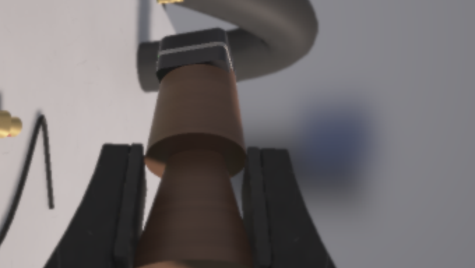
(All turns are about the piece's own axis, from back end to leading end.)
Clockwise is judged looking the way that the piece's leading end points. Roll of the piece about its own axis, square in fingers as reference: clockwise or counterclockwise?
Counterclockwise

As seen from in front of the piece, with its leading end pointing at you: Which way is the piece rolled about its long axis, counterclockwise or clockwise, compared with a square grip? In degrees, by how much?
Clockwise, 15 degrees
